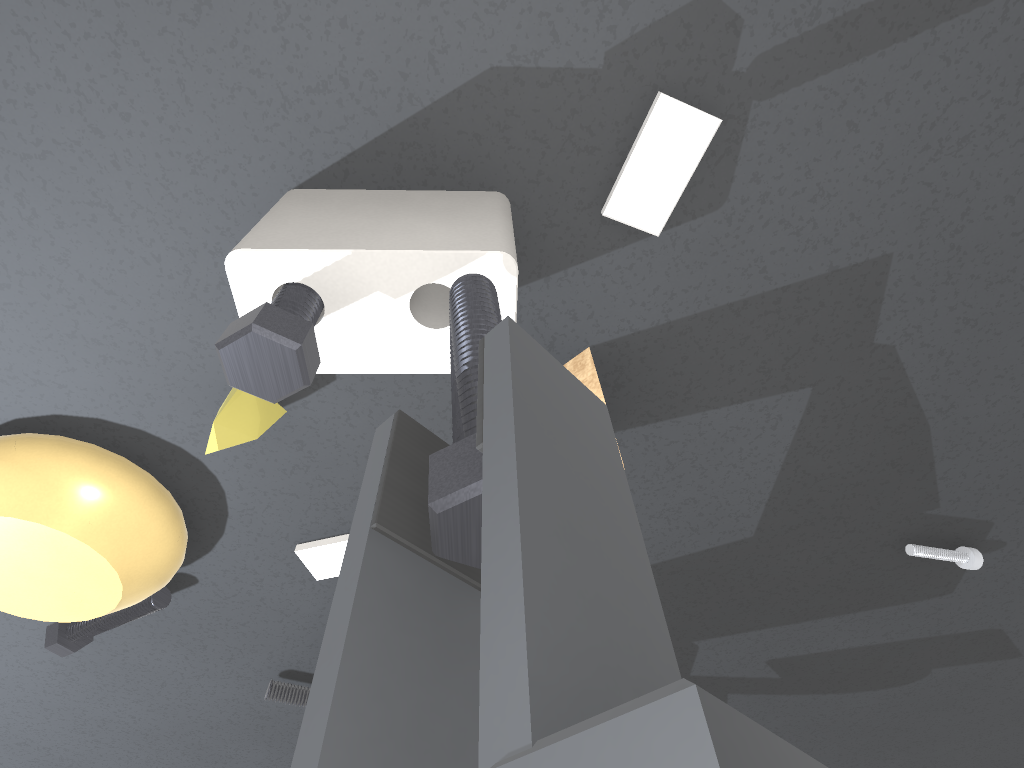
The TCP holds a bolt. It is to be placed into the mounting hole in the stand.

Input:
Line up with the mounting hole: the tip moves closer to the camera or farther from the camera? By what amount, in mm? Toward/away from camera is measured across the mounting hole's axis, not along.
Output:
farther, 8 mm

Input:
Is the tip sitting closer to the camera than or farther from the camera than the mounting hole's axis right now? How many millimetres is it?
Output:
closer, 8 mm

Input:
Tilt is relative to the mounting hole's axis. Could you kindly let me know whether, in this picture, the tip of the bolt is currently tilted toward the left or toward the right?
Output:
The tip is tilted toward the left.
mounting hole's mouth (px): (435, 306)
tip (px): (472, 294)
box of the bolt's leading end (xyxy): [449, 272, 496, 314]
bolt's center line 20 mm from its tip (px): (478, 346)
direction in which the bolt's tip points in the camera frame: [-0.09, -0.59, 0.80]

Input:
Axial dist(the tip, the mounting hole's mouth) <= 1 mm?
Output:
no
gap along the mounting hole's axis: 7 mm
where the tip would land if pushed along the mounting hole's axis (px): (473, 279)
